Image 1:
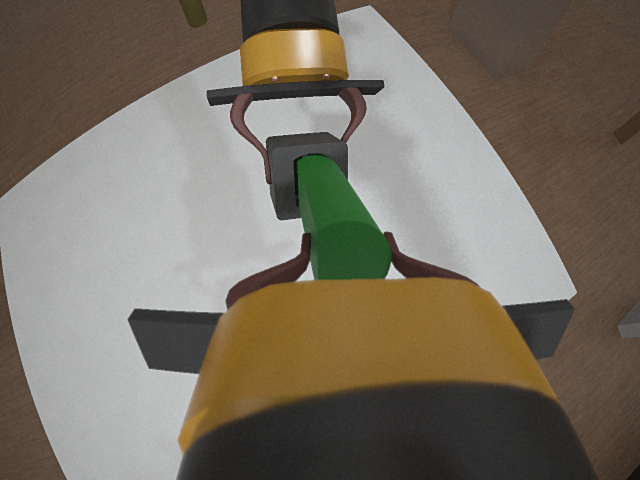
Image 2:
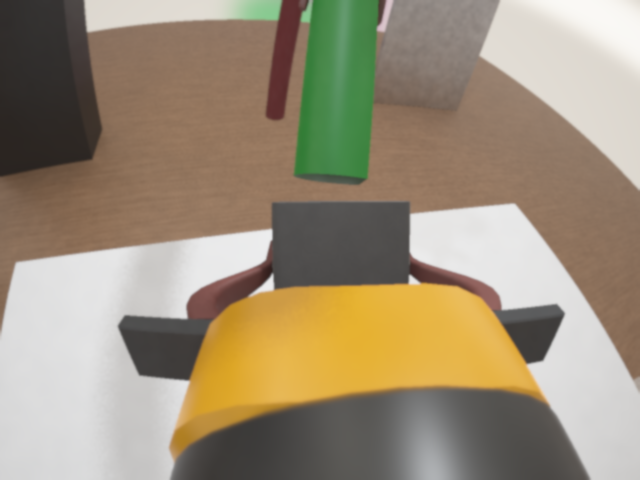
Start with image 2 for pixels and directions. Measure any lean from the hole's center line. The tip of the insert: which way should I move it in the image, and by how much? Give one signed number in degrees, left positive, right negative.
-6°
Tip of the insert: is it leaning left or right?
Left.
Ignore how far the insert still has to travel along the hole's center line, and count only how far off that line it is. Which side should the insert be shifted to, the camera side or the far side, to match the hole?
The far side, 1.8 mm.
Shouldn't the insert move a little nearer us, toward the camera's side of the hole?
No
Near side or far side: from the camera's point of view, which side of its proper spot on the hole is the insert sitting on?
Near side
